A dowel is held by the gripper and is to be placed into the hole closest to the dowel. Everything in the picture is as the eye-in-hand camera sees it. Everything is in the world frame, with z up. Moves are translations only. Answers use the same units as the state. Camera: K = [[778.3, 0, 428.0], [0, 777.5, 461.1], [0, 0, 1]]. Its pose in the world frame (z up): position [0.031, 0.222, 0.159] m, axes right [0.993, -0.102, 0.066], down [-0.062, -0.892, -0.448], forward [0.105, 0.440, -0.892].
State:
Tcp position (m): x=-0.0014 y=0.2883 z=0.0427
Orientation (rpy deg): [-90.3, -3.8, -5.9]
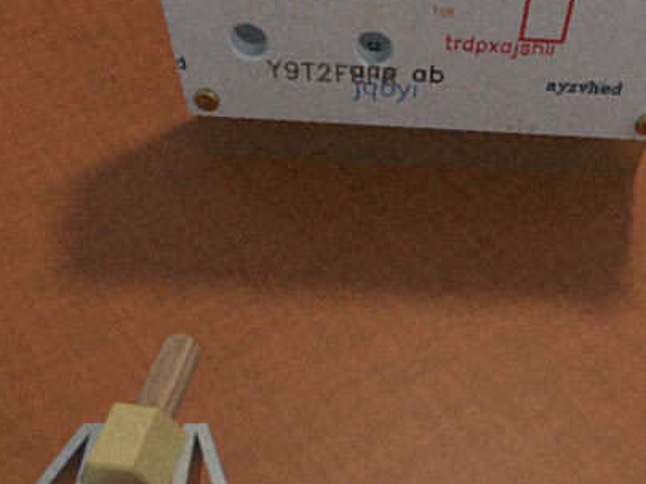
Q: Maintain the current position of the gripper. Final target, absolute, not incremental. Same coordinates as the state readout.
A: x=-0.0014 y=0.2883 z=0.0427
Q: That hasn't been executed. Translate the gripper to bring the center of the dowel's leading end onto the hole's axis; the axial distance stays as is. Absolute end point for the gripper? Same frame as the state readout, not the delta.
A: x=0.0011 y=0.2880 z=0.0427
